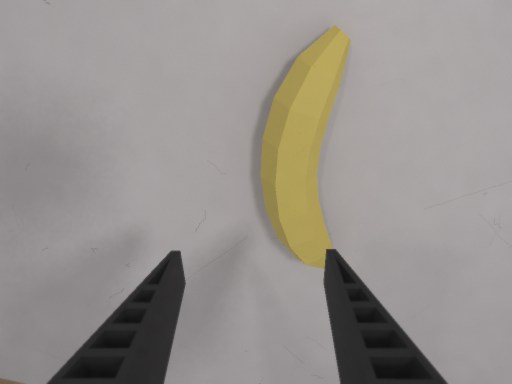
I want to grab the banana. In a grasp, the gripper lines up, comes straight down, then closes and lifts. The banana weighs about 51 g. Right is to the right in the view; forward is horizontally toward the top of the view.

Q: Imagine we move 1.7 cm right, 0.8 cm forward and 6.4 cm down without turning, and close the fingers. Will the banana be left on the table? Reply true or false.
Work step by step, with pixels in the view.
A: Open fingertips: (239, 172) and (341, 170)
Their height above the table: 0.9 cm
Way in: clear.
The fingers overlap it by 1.5 cm from their tips.
Width at the pads: 2.8 cm
Once gripped, the pads press on it head-on.
Weight: about 51 g
Center of mass: (299, 173), 0.6 cm horizontally from the middle of where it's gripped
The pads can hold that.
Answer: false

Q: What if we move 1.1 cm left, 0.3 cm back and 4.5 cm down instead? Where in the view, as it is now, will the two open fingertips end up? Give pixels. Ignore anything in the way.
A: (179, 210) and (287, 208)

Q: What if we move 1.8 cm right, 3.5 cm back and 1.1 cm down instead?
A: (237, 312) and (355, 311)

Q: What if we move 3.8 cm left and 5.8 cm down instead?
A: (131, 191) and (232, 189)

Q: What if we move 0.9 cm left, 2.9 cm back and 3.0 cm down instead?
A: (183, 272) and (291, 271)

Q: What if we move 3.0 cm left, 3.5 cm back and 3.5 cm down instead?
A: (143, 275) and (246, 274)

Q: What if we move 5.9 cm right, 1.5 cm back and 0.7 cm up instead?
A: (342, 313) and (485, 313)

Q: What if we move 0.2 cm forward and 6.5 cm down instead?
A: (208, 181) and (307, 180)

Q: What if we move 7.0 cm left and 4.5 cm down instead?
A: (57, 203) and (164, 202)
